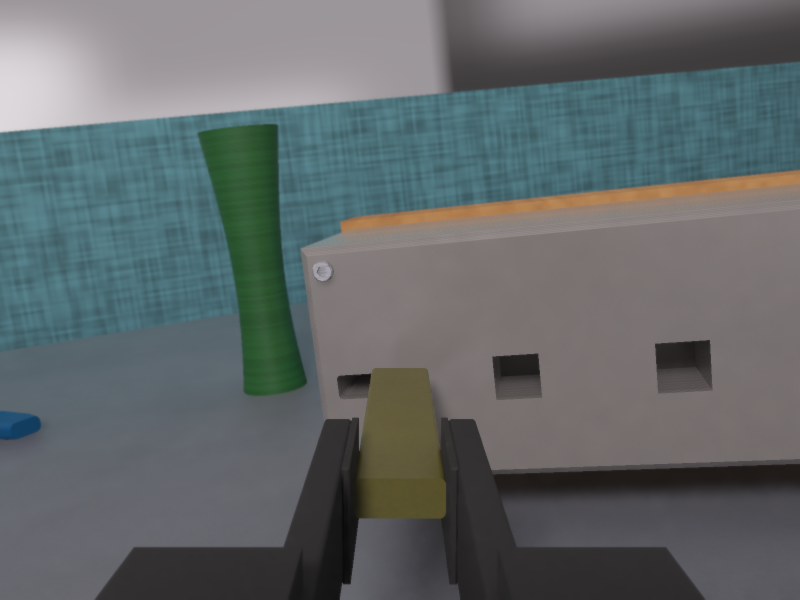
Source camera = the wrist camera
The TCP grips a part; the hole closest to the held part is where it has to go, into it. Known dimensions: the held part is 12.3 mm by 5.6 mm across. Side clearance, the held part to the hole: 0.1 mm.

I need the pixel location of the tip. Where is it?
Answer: (399, 380)
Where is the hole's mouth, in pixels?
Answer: (363, 386)
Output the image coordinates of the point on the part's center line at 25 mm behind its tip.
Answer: (399, 413)
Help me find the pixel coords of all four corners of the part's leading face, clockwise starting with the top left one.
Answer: (371, 368), (428, 368), (428, 393), (371, 393)
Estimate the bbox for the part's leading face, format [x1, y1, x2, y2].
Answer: [371, 368, 428, 393]
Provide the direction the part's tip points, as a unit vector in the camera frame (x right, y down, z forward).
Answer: [0.00, -0.14, 0.99]
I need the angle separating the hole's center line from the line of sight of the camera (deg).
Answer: 22
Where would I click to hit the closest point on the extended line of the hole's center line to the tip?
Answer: (352, 400)
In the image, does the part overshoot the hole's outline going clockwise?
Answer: Yes.
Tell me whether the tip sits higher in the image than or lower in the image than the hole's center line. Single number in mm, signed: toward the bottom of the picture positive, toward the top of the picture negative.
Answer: -5
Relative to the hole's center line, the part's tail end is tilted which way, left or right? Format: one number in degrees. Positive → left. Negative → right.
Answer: -11
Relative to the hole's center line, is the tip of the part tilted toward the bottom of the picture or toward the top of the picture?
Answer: Down
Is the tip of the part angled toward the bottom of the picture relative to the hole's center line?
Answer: Yes
